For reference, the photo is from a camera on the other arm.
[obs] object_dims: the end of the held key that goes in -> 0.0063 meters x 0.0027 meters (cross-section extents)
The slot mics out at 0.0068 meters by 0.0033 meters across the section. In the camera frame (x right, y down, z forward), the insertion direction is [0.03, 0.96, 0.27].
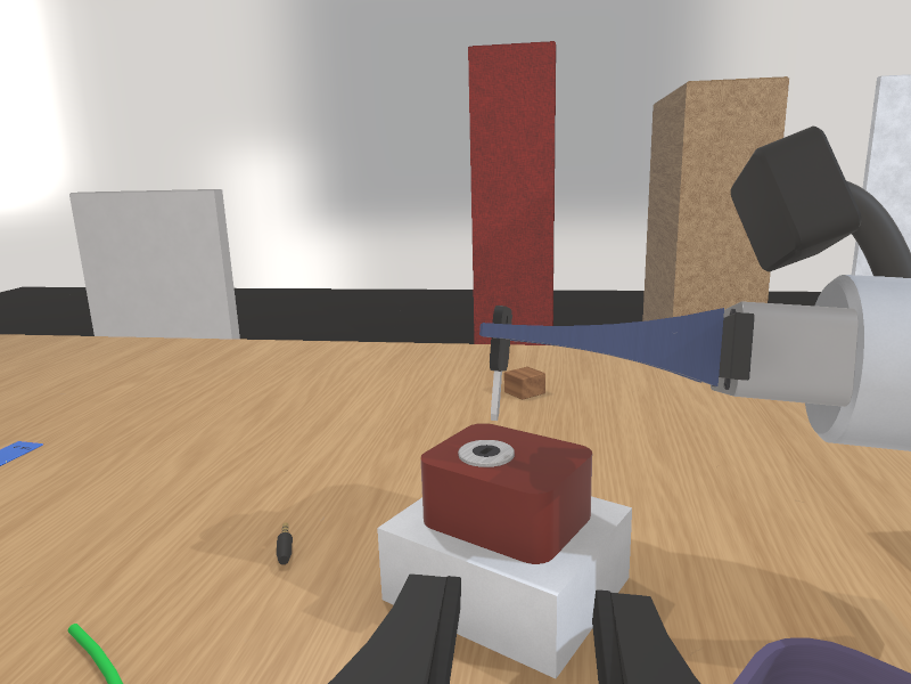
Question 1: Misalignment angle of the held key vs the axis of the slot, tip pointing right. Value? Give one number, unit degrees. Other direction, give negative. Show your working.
Tip at (494, 420)
30 mm back along its center line: (500, 351)
If it were straight, that would be at (493, 353)
The difference has a component of 7.1 px right
At about 2.35 px/mm, that's 7.1 / 2.35 = 3.0 mm
Its upper end leans asin(3.0 / 30) = 6° that way, so its tip points left
=> -6
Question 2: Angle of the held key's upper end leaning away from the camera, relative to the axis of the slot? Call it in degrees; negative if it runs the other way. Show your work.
If it were straight, the held key would be seen about 68° from end-on
It's seen about 84° from end-on
Its upper end leans 84 - 68 = 16° farther from the camera, so its tip points closer to the camera
=> 16
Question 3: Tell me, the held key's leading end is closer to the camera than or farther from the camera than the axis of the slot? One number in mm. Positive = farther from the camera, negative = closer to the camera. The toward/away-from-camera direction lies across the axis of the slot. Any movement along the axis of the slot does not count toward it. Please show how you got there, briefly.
Tip at (494, 420), slot at (486, 450)
Gap along the axis ≈ 13.6 mm
Pushed straight in, it lands at (494, 449)
Its miss has a component of 1.2 px farther from the camera
Scale that way ≈ 0.97 px/mm
Offset = 1.2 / 0.97 = 1.2 mm
=> 1.2
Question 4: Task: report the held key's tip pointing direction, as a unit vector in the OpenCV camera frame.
[-0.09, 1.00, -0.01]
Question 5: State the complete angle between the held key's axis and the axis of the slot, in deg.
17°
